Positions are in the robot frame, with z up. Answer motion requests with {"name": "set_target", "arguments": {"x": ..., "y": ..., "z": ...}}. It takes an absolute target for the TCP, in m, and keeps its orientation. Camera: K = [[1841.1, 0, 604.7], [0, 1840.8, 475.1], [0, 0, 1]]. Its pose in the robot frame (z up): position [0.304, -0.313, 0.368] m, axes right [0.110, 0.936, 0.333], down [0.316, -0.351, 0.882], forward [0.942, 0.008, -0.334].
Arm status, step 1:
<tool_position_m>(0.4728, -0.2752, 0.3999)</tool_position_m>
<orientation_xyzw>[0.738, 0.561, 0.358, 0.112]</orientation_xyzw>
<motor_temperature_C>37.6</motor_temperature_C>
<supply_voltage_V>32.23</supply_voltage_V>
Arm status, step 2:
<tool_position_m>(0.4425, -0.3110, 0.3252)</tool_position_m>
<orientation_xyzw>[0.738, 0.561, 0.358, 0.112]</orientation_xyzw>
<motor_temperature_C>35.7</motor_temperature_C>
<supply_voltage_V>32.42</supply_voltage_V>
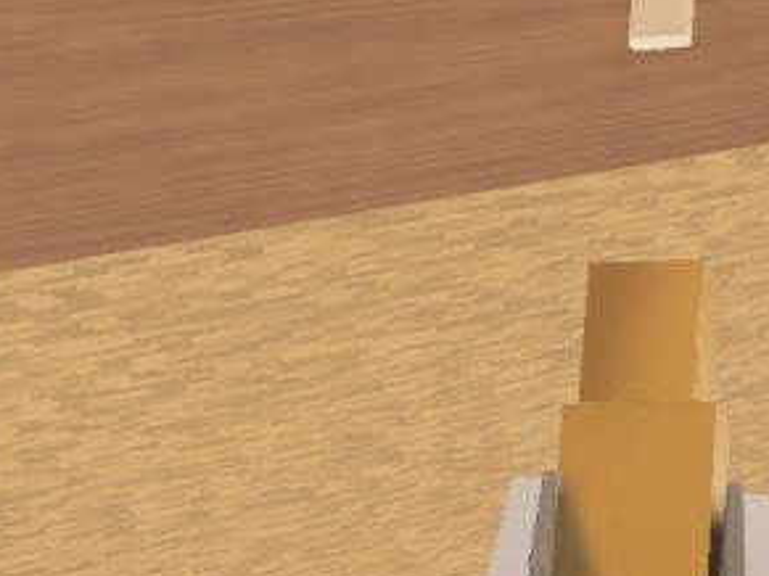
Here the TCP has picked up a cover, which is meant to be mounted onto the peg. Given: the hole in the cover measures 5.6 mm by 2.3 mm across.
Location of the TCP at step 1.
(0.4728, -0.2752, 0.3999)
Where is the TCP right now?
(0.4425, -0.3110, 0.3252)
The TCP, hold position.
{"name": "set_target", "arguments": {"x": 0.4425, "y": -0.3110, "z": 0.3252}}
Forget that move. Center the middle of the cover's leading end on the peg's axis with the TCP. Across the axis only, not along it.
{"name": "set_target", "arguments": {"x": 0.4388, "y": -0.3115, "z": 0.3250}}
